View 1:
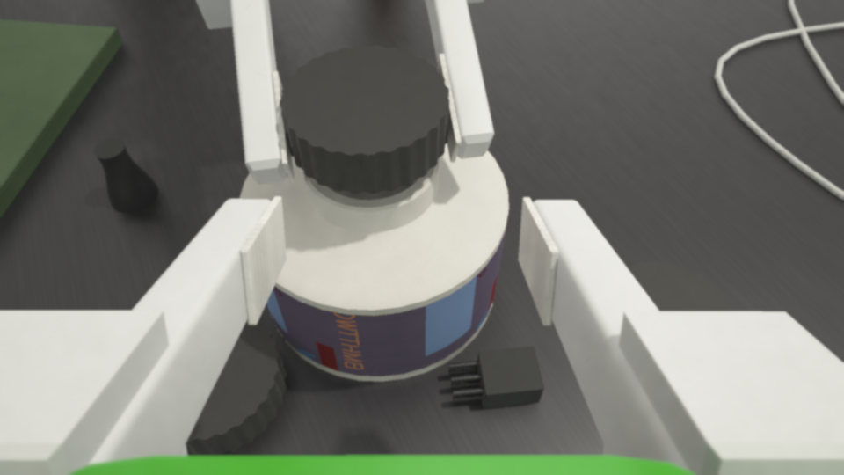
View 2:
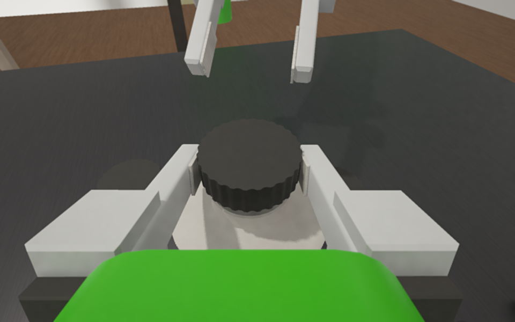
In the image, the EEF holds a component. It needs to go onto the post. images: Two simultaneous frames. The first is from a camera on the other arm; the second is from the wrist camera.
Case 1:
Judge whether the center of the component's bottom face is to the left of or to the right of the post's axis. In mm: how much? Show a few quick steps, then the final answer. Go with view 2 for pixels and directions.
Lower end at [250, 171], post at [250, 182]
Gap along the axis ≈ 9.1 mm
Pushed straight on, it lands at [250, 183]
Its miss has a component of 0.0 px right
Scale that way ≈ 1.87 px/mm
Offset = 0.0 / 1.87 = 0.0 mm
Answer: 0.0 mm
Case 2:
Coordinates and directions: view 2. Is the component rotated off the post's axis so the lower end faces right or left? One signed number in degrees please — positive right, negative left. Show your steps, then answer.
Lower end at [250, 171]
10 mm back along its center line: [249, 157]
If it were straight, that would be at [249, 157]
The difference has a component of 0.0 px left
At about 2.08 px/mm, that's 0.0 / 2.08 = 0.0 mm
Its back end leans asin(0.0 / 10) = 0° that way
Answer: 0
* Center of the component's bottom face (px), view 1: [368, 135]
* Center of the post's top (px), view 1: [370, 157]
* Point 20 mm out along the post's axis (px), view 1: [366, 109]
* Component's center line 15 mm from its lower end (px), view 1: [365, 96]
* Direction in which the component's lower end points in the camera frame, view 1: [0.00, 0.62, 0.79]
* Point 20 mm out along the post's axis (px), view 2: [249, 155]
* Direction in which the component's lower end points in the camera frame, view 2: [-0.01, 0.71, 0.70]
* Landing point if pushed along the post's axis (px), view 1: [370, 156]
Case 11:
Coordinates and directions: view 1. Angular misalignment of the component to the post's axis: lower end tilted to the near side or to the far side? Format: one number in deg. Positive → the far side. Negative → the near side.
0
